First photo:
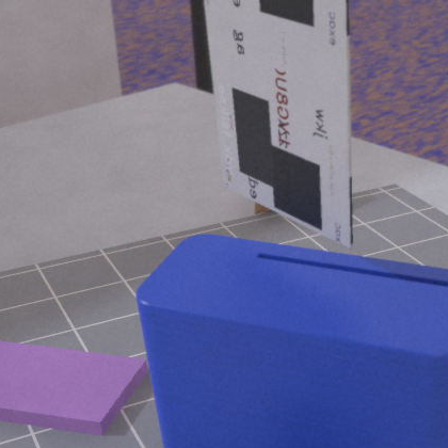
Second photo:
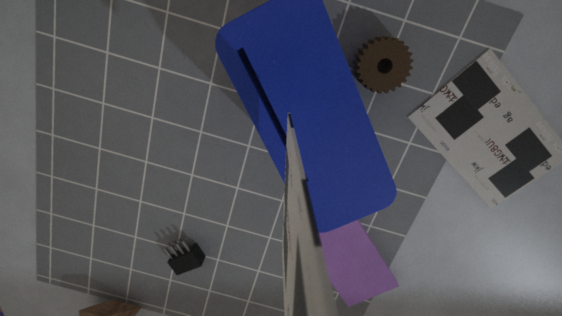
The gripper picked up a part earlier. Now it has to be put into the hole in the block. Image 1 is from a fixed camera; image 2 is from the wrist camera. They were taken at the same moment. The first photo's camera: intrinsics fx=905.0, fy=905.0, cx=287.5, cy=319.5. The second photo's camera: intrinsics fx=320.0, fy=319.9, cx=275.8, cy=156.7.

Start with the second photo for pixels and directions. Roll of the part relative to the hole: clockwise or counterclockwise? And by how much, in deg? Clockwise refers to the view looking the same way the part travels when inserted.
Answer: Clockwise, 28°
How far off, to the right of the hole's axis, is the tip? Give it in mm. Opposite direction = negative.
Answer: 2.5
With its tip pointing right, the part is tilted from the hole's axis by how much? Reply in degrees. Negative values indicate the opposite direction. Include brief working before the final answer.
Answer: Tip at (285, 186)
50 mm back along its center line: (293, 284)
If it were straight, that would be at (293, 284)
The difference has a component of 0.0 px left
At about 4.68 px/mm, that's 0.0 / 4.68 = 0.0 mm
Its rear end leans asin(0.0 / 50) = 0° that way
Answer: 0
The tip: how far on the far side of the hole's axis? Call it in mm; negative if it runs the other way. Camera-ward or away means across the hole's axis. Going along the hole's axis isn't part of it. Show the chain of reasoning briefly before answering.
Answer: The second photo: tip at (285, 186), hole at (275, 120)
The first photo: tip at (284, 215), hole at (351, 269)
Let g be the gap along the axis, d the offset away from the second photo's camera, and s the offset to the right in the second photo
s ≈ 2.5 mm
In the second photo it looks 23.8 mm out along the axis: 0.22 g + 0.97 d - 0.05 s = 23.8
In the first photo it looks 15.5 mm out along the axis: 0.85 g + 0.34 d - 0.39 s = 15.5
Solving: g = 10.5 mm, d = 22.3 mm
Answer: 22.3
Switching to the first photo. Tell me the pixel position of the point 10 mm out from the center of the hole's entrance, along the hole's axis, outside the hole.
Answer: (350, 237)
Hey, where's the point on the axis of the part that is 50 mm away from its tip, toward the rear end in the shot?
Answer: (272, 36)
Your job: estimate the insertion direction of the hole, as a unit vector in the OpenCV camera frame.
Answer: [0.06, 0.82, 0.57]
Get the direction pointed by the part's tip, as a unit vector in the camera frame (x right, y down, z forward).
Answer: [0.06, 0.82, 0.57]
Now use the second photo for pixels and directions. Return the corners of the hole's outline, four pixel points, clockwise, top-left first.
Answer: (236, 50), (242, 47), (308, 180), (302, 183)
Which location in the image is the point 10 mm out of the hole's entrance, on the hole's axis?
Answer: (275, 126)
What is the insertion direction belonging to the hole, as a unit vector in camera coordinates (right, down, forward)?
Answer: [-0.01, -0.33, 0.94]
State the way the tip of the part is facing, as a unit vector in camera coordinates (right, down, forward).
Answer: [-0.01, -0.33, 0.94]
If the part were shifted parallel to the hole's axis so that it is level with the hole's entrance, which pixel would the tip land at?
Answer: (284, 175)
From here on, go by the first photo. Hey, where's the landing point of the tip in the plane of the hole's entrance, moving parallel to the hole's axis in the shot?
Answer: (286, 247)
